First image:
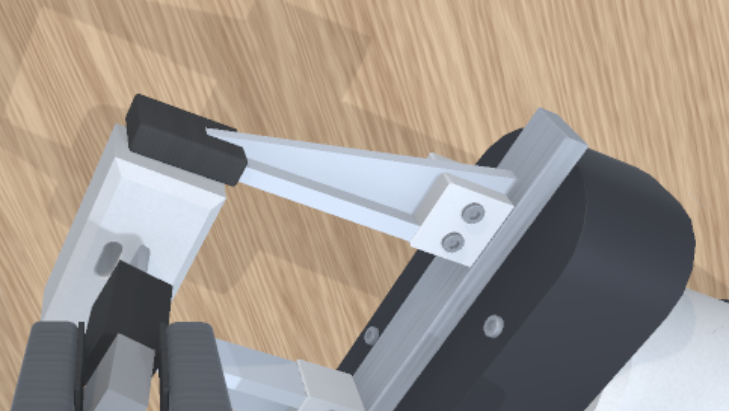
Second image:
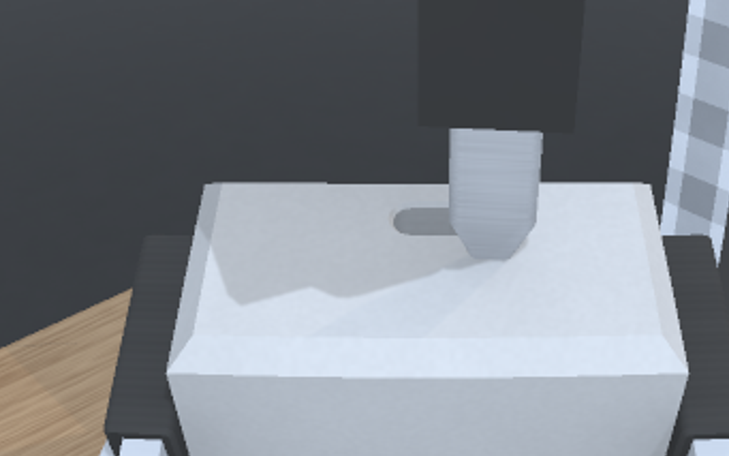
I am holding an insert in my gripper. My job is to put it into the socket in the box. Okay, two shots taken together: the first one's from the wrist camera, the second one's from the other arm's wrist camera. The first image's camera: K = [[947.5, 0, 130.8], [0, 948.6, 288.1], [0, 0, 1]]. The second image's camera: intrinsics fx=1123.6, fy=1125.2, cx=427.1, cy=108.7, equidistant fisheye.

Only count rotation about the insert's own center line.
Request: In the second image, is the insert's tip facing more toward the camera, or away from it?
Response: away
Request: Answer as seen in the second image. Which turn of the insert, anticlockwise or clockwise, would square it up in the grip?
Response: anticlockwise
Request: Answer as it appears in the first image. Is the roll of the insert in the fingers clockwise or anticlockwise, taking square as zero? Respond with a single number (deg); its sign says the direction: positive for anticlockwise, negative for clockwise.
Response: -26
